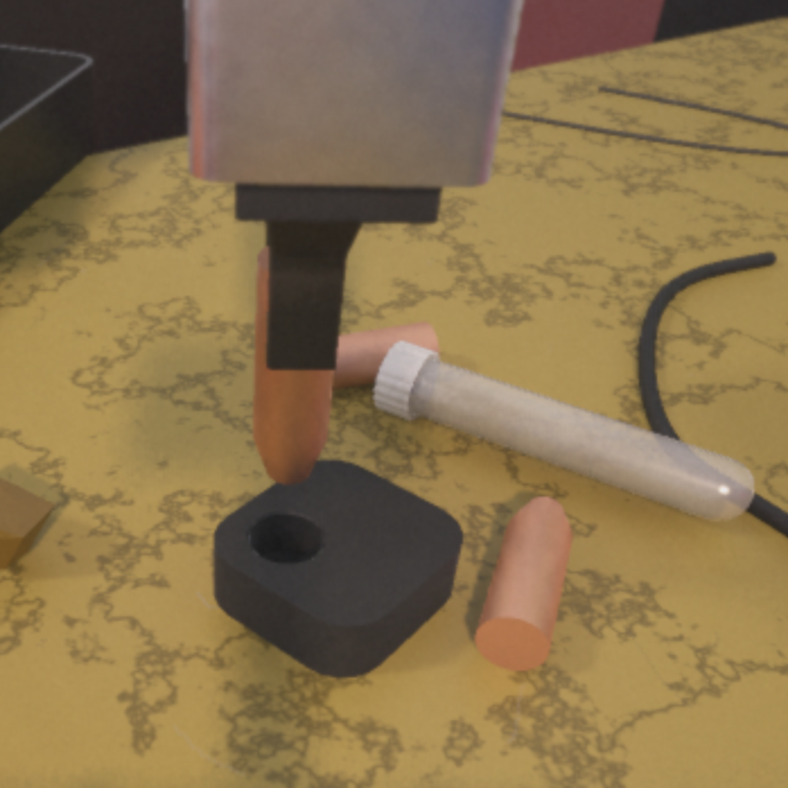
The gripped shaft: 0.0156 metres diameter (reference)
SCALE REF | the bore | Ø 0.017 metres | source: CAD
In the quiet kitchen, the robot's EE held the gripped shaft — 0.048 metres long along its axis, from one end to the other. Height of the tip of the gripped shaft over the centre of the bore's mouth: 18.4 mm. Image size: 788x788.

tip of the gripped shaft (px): (288, 471)
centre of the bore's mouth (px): (286, 536)
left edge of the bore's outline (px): (248, 534)
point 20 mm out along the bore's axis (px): (290, 465)
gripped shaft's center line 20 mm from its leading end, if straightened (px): (292, 390)
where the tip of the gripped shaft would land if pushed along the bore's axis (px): (284, 536)
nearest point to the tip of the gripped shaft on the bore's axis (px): (290, 471)

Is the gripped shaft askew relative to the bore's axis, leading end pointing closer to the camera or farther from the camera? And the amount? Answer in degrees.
0 degrees
